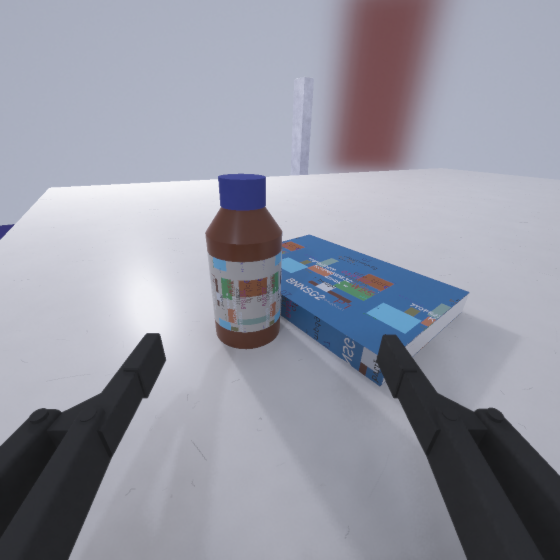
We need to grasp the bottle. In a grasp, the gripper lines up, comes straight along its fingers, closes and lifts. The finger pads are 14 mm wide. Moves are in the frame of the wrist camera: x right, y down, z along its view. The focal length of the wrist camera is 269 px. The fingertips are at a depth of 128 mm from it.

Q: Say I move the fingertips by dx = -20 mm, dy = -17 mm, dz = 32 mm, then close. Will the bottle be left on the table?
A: Yes

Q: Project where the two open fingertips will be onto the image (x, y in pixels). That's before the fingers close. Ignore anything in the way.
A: (153, 304) and (326, 306)

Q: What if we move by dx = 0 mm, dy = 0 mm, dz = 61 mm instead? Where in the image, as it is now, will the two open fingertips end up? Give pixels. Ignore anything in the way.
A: (201, 325) and (347, 326)

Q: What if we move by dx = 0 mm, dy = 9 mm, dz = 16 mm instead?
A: (176, 355) and (368, 356)

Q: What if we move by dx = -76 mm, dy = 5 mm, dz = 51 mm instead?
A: (81, 335) and (237, 336)

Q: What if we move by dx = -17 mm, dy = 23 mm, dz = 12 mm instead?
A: (140, 386) and (337, 386)

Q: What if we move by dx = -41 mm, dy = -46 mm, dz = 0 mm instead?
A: (77, 248) and (294, 251)

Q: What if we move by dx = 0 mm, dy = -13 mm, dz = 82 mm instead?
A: (209, 303) and (340, 304)

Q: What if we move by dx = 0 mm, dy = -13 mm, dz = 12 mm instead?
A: (173, 316) and (370, 318)
